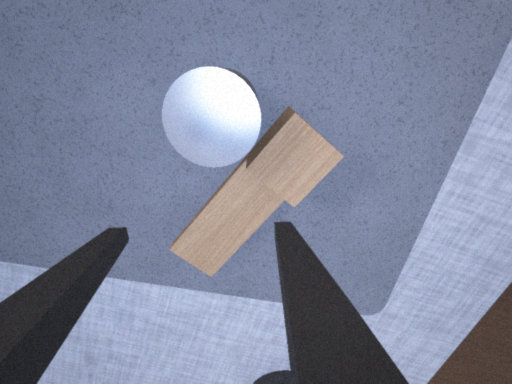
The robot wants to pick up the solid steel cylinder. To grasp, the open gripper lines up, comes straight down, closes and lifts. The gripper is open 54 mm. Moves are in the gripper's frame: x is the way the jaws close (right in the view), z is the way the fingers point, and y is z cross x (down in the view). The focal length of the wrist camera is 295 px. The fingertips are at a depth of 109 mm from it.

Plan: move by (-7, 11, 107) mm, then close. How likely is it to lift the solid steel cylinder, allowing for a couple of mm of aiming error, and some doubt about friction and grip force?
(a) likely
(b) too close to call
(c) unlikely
c
